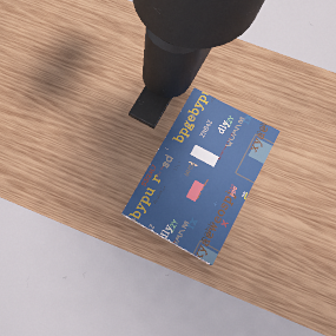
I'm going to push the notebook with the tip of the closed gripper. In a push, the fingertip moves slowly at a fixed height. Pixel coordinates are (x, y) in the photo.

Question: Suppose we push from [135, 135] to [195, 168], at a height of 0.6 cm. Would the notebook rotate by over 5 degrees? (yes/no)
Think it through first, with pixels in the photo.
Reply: In the photo, it goes mostly right.
The center of mass is at [201, 172].
The push's line passes through the center of mass.
Pushing right, through the center of mass, slides it with almost no turn.
Answer: no
